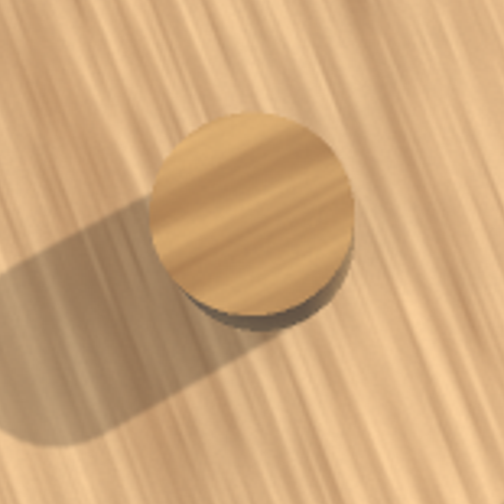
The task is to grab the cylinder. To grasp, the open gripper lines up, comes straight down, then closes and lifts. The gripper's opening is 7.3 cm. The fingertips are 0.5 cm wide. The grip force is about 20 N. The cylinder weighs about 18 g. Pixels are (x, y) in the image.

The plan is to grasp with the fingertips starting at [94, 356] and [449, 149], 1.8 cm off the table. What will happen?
It's held firmly, and lifts cleanly.
